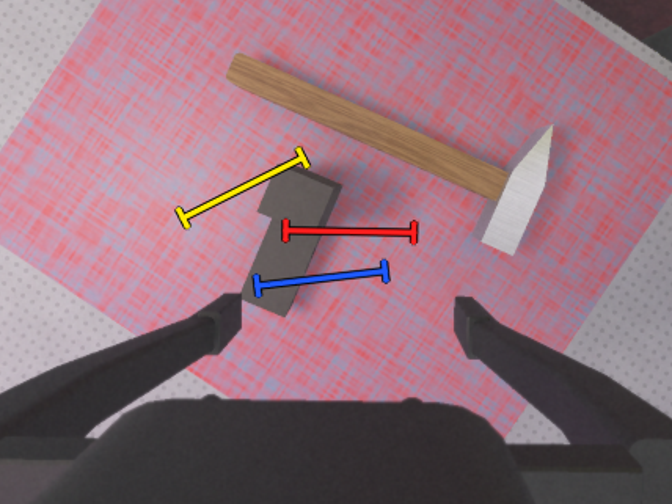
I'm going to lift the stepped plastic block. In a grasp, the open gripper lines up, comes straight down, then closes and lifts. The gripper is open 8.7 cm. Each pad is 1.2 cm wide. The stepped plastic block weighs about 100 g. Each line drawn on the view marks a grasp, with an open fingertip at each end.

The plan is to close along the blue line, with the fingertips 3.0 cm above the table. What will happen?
The fingers miss it, and close on air.
